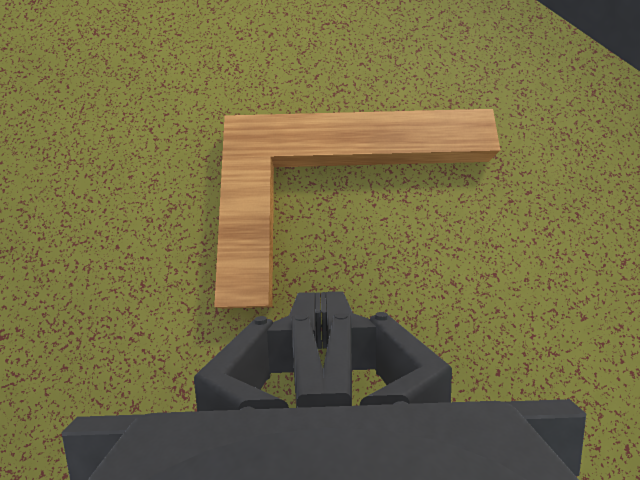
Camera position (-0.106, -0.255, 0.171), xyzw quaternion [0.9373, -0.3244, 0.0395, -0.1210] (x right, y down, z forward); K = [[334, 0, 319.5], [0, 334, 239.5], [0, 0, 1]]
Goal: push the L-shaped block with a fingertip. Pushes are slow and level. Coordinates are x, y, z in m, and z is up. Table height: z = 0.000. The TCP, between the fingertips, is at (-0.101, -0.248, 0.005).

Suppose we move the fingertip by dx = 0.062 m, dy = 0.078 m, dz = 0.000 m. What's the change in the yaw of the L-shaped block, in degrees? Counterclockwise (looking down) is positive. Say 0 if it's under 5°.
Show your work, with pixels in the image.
The push goes from (320, 308) to (322, 128).
In the image, it goes mostly up.
The center of mass is at (322, 169).
The push's line passes through the center of mass.
Pushing up, through the center of mass, slides it with almost no turn.
Answer: 0
